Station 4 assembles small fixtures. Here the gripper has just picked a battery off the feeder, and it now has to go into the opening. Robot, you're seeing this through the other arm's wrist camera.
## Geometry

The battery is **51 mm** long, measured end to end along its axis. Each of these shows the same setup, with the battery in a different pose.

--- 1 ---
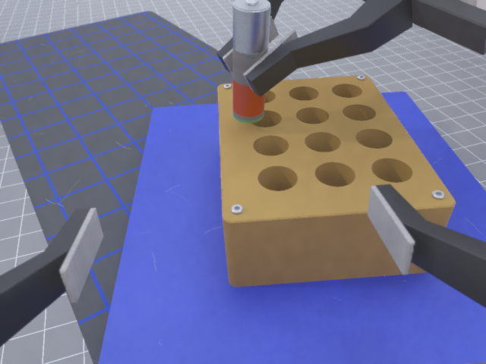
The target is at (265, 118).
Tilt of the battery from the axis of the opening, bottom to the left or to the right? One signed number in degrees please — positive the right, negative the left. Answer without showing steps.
-3

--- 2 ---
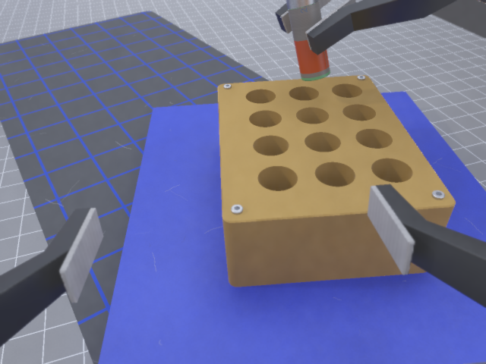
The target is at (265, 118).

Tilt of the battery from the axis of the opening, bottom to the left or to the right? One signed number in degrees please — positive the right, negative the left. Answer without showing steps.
14

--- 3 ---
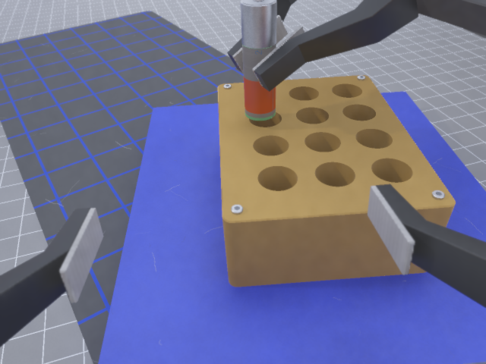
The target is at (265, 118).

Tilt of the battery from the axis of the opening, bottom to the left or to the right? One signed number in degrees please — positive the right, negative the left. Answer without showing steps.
0

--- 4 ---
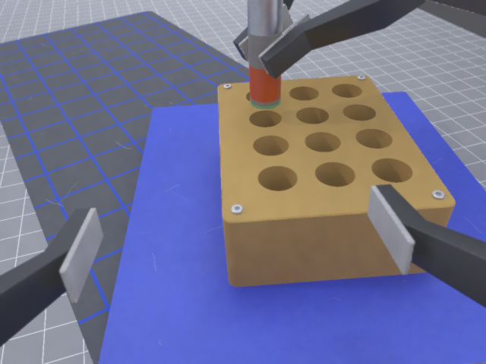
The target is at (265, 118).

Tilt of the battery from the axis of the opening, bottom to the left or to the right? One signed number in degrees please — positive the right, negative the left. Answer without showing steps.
0

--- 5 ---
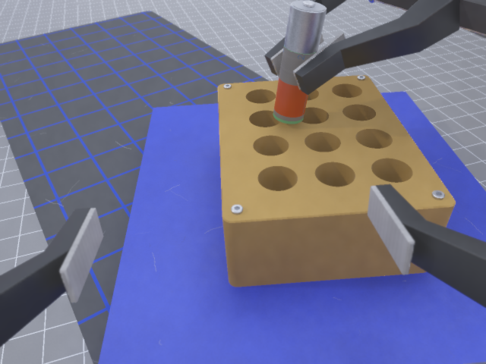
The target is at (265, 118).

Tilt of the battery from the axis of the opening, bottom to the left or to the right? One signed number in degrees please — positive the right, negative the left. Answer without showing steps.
-7

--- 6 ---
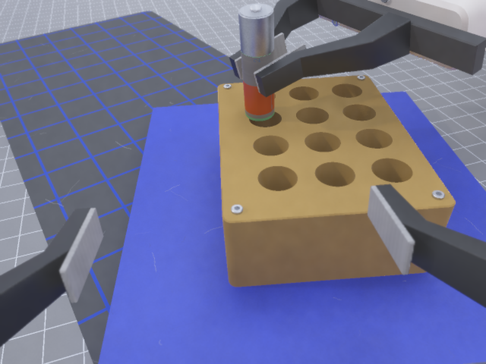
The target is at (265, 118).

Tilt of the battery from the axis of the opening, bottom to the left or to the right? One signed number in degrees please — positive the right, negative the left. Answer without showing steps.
1

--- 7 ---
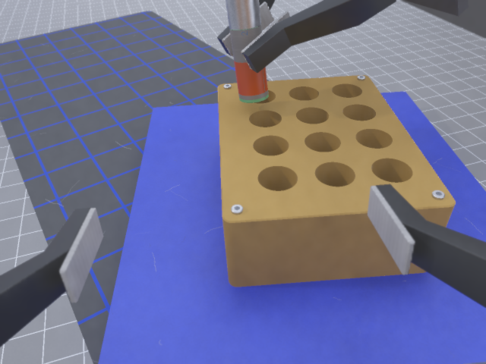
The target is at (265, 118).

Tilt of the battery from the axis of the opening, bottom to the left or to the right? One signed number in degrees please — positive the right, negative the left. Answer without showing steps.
6
